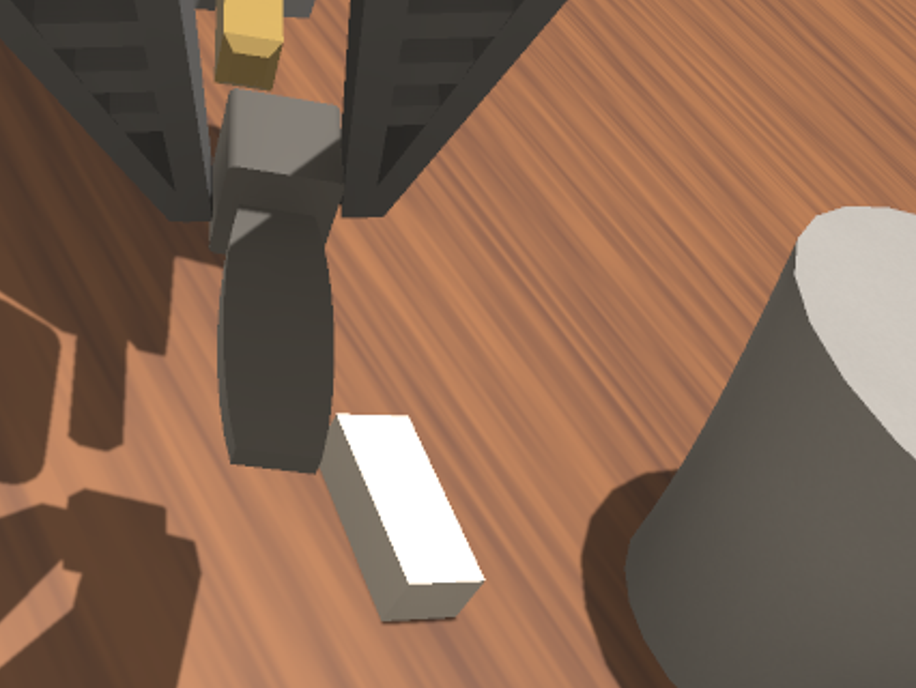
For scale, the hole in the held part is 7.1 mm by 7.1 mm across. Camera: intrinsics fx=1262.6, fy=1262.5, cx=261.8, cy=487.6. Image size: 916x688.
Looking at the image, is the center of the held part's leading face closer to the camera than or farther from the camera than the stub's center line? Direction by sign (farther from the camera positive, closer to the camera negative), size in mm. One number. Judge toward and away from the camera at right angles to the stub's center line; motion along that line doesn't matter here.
2.3
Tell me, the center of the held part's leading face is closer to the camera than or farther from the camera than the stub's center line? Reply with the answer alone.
Farther
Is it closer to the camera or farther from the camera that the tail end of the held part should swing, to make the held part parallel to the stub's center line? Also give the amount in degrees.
1 deg closer
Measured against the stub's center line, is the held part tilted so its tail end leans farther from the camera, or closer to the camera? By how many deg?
1 deg farther
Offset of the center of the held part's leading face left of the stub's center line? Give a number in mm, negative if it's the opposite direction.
-2.8
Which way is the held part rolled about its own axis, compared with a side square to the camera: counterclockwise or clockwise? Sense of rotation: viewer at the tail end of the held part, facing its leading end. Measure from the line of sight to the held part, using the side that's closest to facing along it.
Clockwise
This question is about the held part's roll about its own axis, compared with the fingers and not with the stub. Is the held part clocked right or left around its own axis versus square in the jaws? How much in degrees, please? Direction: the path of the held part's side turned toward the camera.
13 deg right
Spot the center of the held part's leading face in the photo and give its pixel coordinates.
[274, 139]
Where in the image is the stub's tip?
[248, 70]
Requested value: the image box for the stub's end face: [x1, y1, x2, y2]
[227, 52, 268, 87]
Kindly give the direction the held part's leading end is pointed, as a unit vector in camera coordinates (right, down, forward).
[0.00, -0.82, 0.57]
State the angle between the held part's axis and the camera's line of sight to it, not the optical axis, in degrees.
40
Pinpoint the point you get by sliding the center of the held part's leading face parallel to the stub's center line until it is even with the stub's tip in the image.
[273, 87]
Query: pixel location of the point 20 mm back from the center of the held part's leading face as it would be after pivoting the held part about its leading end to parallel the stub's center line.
[276, 273]
